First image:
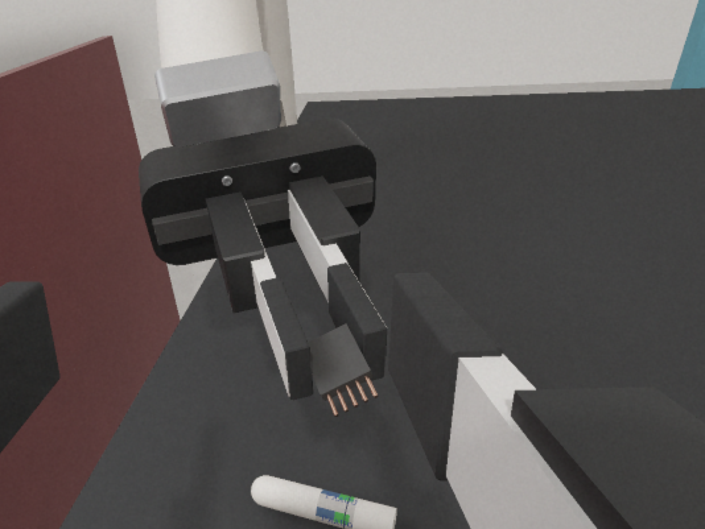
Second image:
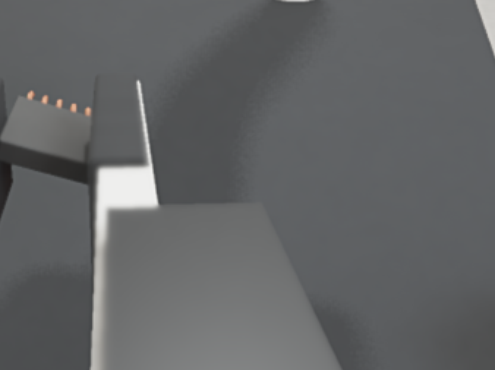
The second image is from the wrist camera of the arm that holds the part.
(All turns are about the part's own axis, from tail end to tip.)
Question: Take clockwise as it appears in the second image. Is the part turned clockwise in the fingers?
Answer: Yes
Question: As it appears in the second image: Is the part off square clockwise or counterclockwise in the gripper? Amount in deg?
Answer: 18.7° clockwise
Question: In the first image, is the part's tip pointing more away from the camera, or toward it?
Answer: Toward
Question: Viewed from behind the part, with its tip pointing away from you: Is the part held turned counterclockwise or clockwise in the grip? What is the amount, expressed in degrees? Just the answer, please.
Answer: 18.7° clockwise
